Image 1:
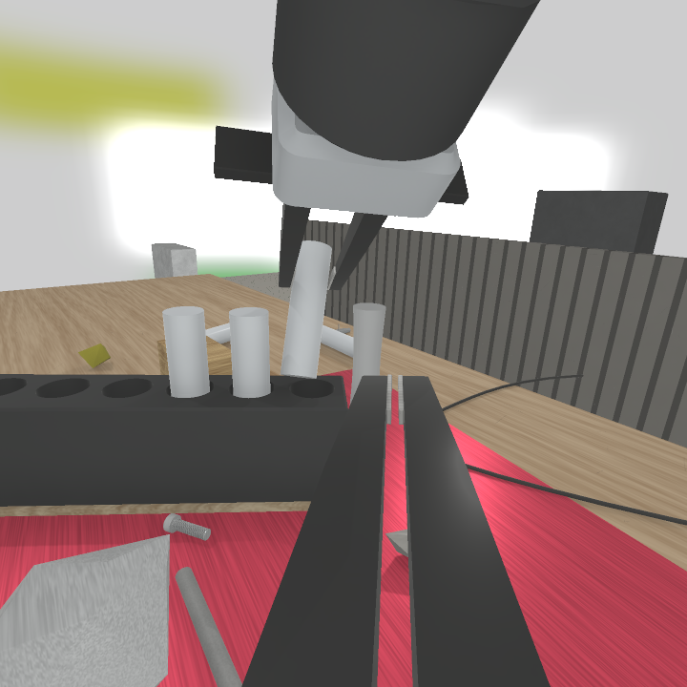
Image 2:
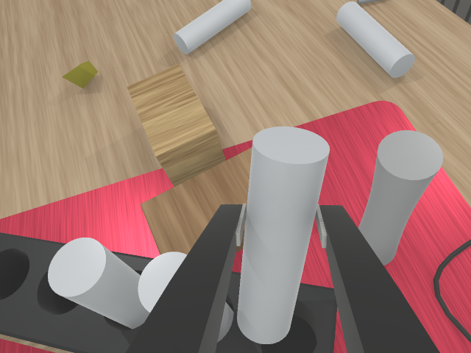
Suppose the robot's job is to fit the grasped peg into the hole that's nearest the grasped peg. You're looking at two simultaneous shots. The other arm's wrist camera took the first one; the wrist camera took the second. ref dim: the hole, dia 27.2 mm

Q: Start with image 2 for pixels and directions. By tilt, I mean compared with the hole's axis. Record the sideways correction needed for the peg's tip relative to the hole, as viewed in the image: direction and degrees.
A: Right, 12°

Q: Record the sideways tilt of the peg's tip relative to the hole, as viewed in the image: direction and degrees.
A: Left, 12°

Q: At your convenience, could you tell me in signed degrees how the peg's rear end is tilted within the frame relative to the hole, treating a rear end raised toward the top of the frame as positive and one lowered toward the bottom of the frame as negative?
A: +24°

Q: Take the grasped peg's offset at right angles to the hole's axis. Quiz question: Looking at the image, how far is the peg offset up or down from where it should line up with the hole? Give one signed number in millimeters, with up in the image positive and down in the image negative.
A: +3 mm

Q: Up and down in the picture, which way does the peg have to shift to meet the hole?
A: Down

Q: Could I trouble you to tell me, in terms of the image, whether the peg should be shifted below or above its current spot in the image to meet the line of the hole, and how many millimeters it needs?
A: Below, 3 mm

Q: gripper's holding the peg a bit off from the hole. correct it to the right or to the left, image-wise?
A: to the right

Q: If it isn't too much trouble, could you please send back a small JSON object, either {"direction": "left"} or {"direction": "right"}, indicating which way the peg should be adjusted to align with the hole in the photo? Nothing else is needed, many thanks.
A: {"direction": "right"}
